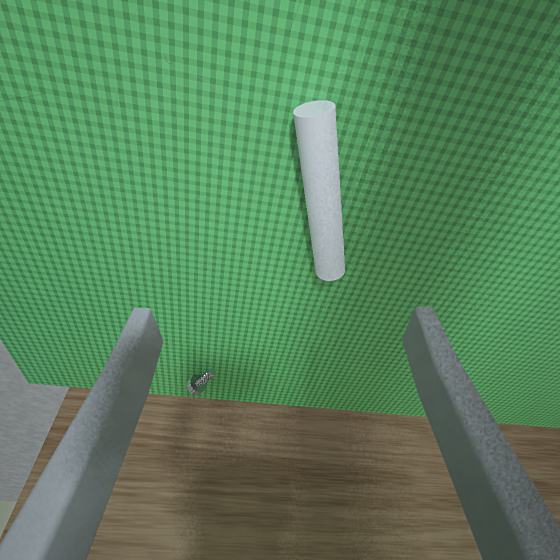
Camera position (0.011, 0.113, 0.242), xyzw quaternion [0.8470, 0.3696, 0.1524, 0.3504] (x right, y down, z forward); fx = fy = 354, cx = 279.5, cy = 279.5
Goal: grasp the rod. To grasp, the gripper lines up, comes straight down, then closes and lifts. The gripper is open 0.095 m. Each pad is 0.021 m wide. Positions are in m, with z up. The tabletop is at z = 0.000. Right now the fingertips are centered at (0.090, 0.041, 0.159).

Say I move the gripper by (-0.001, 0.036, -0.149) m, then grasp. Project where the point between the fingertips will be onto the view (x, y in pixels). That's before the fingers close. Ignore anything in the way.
(322, 111)

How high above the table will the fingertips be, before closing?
0.010 m

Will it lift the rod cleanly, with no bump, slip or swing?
Yes
